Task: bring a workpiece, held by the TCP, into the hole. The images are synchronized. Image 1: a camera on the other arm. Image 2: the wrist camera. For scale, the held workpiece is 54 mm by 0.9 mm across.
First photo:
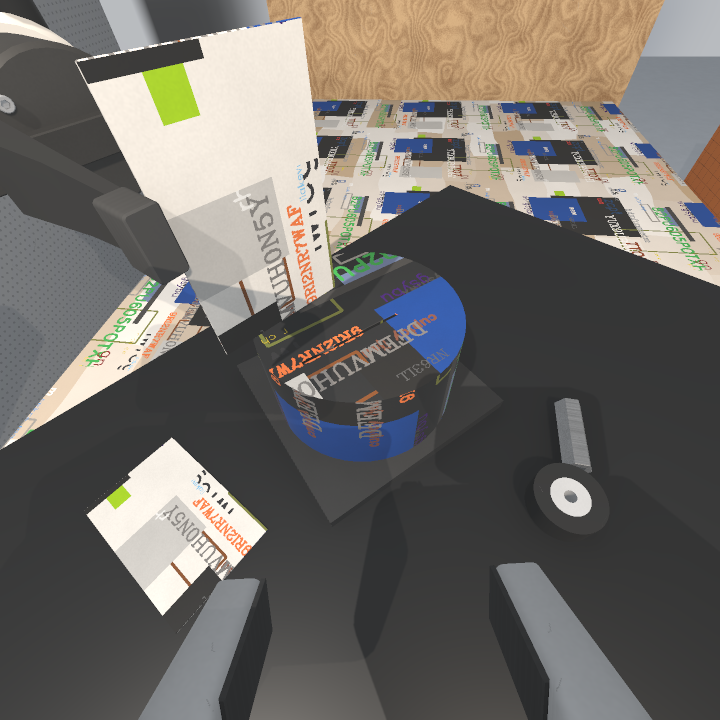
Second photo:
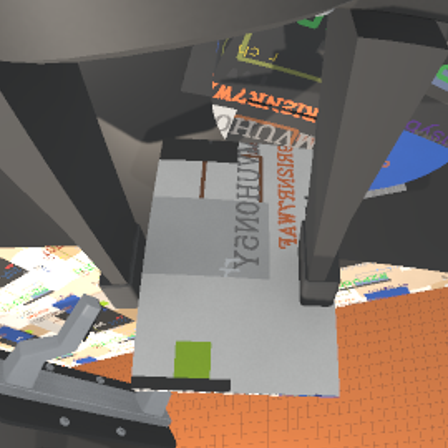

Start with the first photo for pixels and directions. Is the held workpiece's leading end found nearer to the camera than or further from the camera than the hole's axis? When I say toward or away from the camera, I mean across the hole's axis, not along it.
nearer
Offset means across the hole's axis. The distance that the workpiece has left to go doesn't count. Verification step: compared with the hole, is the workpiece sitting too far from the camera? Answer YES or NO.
NO
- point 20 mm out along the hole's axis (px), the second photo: [316, 152]
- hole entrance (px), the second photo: [313, 118]
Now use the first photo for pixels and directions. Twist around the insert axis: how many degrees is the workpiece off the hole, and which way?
10°, counterclockwise
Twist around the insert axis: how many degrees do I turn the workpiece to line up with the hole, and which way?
10°, clockwise
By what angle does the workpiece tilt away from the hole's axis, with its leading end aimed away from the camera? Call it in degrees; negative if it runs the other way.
0
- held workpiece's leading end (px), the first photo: [285, 318]
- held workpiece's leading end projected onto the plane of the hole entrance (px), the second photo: [245, 94]
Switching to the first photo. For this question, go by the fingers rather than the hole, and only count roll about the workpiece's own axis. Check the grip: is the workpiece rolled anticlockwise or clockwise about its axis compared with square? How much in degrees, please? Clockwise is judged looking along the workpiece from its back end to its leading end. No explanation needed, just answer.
clockwise, 8 degrees
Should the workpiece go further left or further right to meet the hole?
right
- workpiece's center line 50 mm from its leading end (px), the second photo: [239, 268]
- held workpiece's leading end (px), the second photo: [243, 142]
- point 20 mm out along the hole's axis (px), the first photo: [348, 306]
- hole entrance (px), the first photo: [351, 337]
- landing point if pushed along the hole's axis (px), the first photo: [297, 360]
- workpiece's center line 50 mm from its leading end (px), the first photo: [250, 196]
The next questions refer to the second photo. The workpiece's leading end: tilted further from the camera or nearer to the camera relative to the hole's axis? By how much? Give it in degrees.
0 degrees
